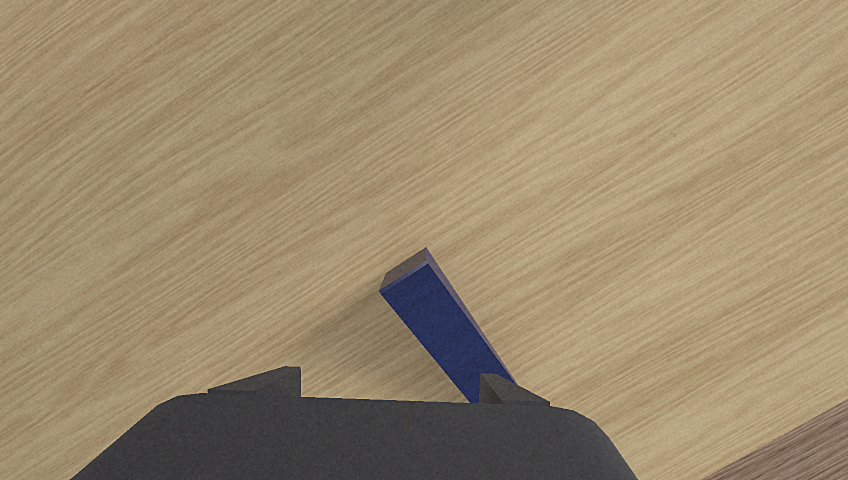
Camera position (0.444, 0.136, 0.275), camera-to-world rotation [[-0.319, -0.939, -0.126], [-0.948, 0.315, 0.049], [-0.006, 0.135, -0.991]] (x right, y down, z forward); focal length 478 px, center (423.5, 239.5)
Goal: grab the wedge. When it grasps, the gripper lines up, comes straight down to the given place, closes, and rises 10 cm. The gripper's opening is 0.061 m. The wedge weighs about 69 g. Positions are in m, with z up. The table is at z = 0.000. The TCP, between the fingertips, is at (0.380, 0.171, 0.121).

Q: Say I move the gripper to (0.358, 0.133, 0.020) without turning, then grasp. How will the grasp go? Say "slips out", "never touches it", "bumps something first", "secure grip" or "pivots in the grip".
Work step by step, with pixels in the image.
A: Open fingertips: (428, 320) and (538, 324)
Their height above the table: 0.020 m
Way in: a finger hits the wedge at (420, 319).
Answer: bumps something first
